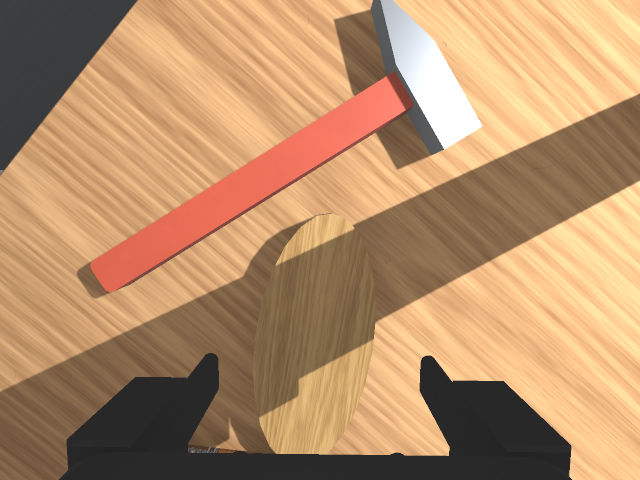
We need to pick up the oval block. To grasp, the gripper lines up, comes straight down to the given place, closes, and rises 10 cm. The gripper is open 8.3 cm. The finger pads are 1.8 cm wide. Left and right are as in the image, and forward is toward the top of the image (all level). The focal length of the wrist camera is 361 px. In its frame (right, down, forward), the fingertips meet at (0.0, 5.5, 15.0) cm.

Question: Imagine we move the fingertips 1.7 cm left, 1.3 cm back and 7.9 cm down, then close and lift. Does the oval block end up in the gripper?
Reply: No.

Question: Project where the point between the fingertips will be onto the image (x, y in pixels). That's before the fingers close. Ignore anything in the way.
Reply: (293, 336)

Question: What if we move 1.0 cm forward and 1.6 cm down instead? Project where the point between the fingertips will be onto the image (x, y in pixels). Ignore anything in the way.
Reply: (319, 335)

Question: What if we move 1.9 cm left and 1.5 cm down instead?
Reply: (277, 357)
